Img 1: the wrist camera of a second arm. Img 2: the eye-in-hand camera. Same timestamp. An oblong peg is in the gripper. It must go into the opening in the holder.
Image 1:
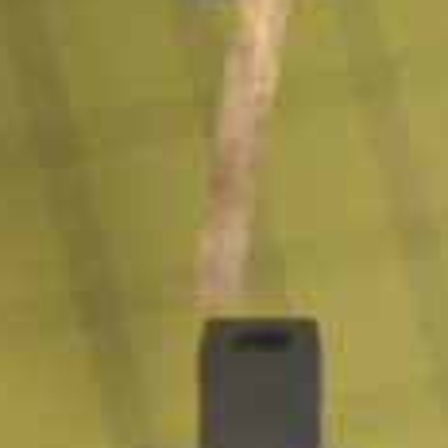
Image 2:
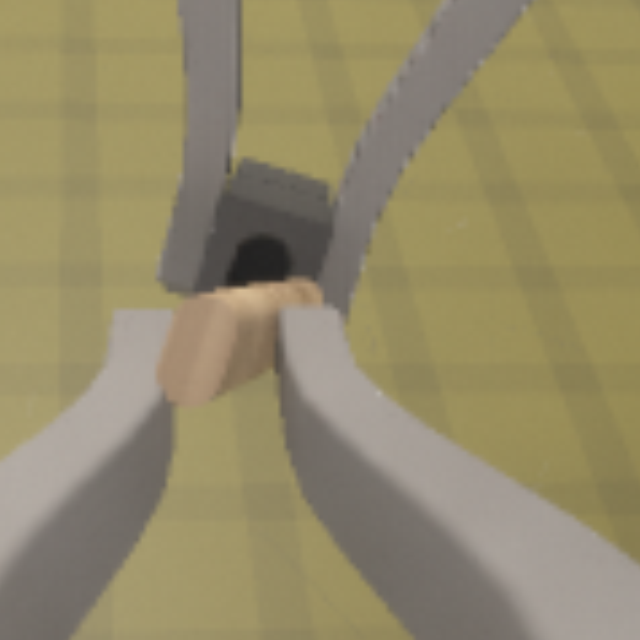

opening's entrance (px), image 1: [260, 337]
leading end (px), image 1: [215, 290]
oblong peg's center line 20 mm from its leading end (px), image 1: [240, 140]
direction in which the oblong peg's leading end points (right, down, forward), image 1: [-0.16, 0.85, 0.50]
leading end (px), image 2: [294, 318]
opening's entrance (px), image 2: [257, 280]
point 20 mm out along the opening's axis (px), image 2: [251, 311]
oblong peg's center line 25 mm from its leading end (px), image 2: [264, 328]
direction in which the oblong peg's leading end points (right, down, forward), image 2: [0.19, -0.07, 0.98]
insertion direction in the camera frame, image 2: [0.07, -0.23, 0.97]
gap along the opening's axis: 5.9 mm
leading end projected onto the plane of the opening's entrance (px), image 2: [295, 308]
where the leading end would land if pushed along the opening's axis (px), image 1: [216, 332]

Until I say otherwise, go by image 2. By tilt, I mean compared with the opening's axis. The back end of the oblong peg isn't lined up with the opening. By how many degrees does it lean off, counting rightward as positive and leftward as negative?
-7.3°

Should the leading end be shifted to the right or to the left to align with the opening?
left

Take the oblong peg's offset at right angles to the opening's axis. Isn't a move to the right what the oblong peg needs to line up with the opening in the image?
No

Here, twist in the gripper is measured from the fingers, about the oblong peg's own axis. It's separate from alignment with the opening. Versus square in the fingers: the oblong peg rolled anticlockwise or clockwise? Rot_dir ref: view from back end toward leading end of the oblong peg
clockwise

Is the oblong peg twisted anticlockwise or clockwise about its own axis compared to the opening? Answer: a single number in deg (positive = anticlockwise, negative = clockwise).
-1.4

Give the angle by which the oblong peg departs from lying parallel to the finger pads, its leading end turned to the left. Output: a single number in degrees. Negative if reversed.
-11.8

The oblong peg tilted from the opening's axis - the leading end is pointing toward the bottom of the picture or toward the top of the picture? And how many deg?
9.3° down

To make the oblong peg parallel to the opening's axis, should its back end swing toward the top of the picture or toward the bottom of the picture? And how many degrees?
9.3° down

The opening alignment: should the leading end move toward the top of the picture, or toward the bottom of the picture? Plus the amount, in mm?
3.8 mm up

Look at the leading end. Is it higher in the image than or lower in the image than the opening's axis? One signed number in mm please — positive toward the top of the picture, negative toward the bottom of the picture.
-3.8

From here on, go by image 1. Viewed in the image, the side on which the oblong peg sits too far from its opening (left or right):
Left

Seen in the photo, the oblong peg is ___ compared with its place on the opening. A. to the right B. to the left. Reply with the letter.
B
